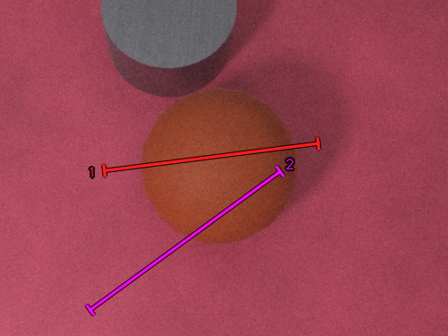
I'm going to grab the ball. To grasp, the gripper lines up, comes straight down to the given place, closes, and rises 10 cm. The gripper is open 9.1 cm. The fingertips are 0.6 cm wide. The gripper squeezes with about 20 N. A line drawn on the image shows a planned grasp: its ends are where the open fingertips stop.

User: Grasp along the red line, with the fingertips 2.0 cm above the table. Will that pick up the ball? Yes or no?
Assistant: Yes
